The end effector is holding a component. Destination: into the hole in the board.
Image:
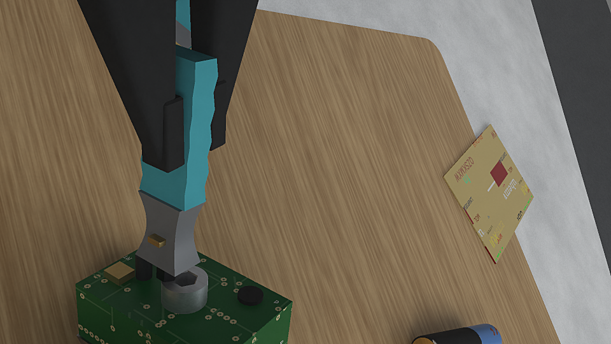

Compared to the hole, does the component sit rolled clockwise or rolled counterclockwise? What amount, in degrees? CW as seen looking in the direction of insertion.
0°
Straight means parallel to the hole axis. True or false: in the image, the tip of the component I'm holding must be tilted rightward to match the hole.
True
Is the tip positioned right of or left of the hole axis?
left
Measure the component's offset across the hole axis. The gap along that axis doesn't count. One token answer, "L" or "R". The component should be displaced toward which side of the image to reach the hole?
R
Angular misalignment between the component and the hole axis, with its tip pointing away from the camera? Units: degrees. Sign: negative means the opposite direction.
-2
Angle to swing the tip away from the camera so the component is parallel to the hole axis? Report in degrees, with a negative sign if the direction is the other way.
2
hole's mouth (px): (184, 278)
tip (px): (166, 276)
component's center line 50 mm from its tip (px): (181, 73)
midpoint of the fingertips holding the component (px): (185, 153)
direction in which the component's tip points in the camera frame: [-0.15, 0.90, 0.41]
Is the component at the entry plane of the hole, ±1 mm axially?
yes
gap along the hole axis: 0.3 mm
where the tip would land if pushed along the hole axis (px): (166, 277)
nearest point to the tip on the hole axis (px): (184, 277)
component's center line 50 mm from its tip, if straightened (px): (169, 75)
